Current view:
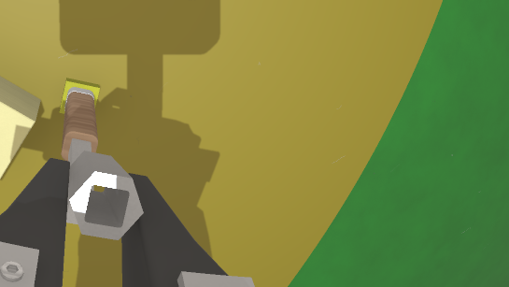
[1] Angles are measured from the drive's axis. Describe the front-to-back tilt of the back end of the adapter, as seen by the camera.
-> Leaning toward the camera

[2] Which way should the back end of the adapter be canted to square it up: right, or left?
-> It should be canted left.

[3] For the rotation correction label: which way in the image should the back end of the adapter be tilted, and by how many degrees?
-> Left, 3°

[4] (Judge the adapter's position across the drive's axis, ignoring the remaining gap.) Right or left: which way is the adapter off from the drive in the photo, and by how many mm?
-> Right, 4.9 mm

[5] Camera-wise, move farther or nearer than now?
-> Farther

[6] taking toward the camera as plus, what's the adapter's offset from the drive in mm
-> +17.6 mm

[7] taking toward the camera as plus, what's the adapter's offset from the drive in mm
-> +17.6 mm
